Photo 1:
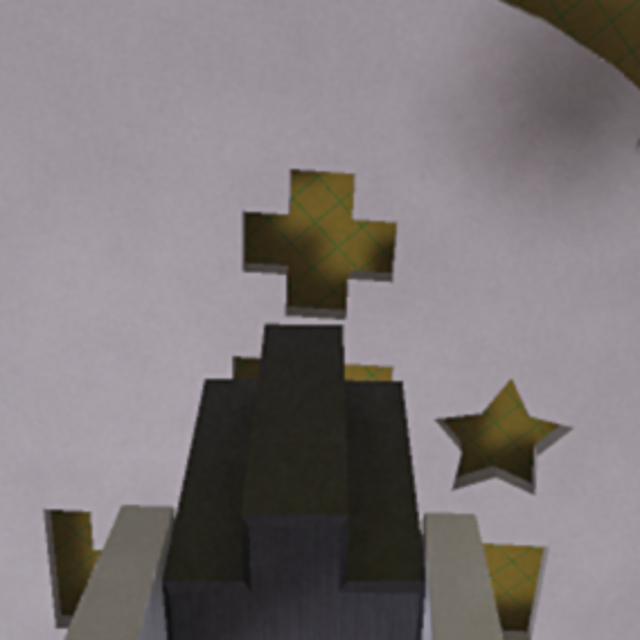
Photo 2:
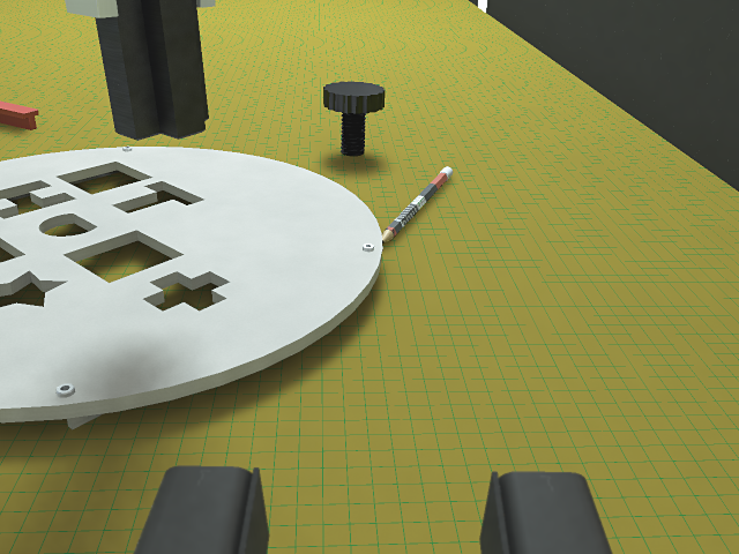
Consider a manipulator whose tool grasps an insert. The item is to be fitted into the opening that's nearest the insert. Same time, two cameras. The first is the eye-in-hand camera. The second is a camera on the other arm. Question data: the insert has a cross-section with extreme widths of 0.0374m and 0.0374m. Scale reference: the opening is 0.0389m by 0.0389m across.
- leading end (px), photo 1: (304, 410)
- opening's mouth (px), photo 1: (319, 247)
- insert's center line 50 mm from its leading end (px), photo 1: (297, 568)
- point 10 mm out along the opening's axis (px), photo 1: (317, 261)
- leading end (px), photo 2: (163, 127)
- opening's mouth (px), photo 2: (187, 290)
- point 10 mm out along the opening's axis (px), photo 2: (185, 271)
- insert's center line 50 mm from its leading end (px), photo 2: (146, 2)
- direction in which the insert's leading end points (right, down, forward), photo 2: [-0.01, 0.87, 0.50]
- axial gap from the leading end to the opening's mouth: 78.0 mm
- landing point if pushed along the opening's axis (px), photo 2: (180, 287)
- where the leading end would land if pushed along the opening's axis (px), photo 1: (320, 264)

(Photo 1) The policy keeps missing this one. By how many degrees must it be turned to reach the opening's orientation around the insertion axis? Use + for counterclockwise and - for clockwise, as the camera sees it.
-2°

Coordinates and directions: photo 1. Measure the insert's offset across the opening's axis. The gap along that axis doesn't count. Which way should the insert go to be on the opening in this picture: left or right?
left

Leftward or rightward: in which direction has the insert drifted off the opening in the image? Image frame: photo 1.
Rightward

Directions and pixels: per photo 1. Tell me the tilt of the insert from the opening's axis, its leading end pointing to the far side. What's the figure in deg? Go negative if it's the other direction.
-1

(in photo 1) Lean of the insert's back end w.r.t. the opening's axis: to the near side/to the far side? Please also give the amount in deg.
far side, 1°

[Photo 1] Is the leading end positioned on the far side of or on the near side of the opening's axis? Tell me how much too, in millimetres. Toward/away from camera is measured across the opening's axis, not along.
far side, 4.4 mm

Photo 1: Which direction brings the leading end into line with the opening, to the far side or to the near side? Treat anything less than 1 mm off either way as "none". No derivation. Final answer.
near side

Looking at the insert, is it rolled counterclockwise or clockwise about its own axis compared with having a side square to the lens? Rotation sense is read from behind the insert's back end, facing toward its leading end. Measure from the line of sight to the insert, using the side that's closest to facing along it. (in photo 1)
counterclockwise

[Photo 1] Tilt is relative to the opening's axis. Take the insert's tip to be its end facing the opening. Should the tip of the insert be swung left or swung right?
It should be swung right.

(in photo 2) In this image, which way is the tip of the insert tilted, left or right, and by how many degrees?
Right, 2 degrees

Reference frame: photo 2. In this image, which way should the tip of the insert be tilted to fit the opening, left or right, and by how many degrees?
Left, 2 degrees

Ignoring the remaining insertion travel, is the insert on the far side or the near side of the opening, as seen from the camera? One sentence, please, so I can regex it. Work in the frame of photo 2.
It is on the far side.
